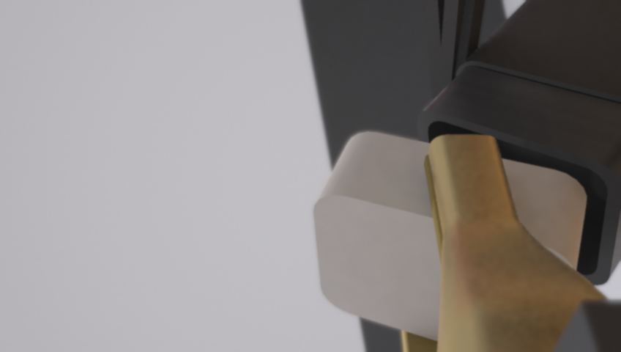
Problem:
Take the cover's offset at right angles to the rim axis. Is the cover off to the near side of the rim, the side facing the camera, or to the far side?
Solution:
far

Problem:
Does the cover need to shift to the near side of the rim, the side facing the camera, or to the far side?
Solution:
near

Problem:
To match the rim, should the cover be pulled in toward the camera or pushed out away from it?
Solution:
Pulled in

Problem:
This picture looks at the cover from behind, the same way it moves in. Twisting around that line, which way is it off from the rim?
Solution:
Clockwise.

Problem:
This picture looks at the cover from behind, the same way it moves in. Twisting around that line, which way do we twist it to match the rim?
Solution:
Counterclockwise.

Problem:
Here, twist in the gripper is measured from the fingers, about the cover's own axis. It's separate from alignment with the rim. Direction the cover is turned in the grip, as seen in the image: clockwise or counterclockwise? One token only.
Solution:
counterclockwise

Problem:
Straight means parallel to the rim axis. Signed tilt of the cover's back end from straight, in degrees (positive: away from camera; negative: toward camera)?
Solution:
-9°

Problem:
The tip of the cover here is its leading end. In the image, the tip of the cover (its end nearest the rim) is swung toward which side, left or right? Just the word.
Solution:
left

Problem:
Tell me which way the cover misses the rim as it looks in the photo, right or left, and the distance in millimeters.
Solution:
Left, 5.9 millimeters

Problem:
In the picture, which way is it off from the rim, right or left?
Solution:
left
